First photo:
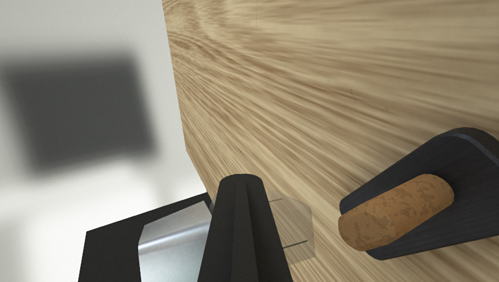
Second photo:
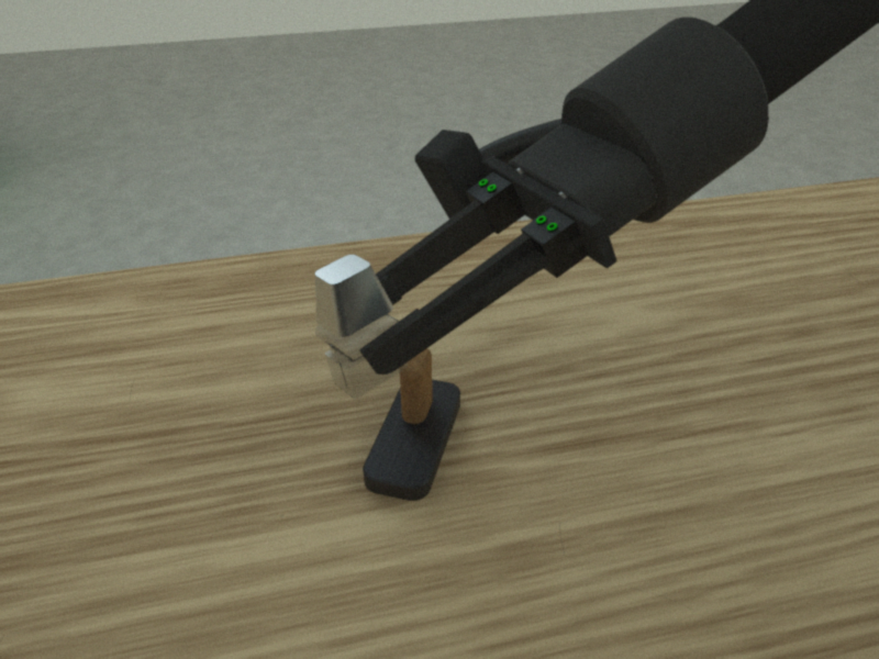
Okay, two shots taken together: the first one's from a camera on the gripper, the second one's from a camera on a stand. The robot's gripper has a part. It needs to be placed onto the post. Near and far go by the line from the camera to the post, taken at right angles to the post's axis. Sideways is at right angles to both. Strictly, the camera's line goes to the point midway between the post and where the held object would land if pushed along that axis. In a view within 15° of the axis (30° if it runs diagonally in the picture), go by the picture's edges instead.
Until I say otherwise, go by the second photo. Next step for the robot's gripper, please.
Tilt the part's back end 8 degrees right and 3 degrees closer to the camera, pivoting on its leading end. Roll it 35 degrees counterclockwise, as seen from its back end. Move the part 21.1 mm right and 17.2 mm farther from the camera. Then guide it straight on.
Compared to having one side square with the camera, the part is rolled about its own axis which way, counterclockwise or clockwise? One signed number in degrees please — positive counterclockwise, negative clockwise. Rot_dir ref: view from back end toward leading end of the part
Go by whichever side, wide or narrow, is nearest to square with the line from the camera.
26
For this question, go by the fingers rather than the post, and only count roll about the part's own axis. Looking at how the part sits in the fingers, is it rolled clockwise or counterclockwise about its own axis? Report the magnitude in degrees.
14 degrees counterclockwise
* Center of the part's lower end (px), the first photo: (292, 218)
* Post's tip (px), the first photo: (358, 230)
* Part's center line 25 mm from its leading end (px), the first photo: (234, 233)
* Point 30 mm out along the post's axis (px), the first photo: (277, 275)
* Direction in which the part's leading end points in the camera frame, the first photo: [0.94, -0.11, 0.32]
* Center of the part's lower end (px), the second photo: (370, 374)
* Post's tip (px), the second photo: (415, 358)
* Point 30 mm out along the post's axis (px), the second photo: (413, 307)
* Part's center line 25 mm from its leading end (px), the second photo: (358, 330)
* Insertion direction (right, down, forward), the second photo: [0.01, 0.79, 0.61]
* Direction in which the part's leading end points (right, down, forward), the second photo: [0.15, 0.81, 0.57]
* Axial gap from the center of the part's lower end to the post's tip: 6.4 mm
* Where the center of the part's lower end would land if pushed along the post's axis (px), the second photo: (371, 385)
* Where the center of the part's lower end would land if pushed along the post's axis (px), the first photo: (304, 213)
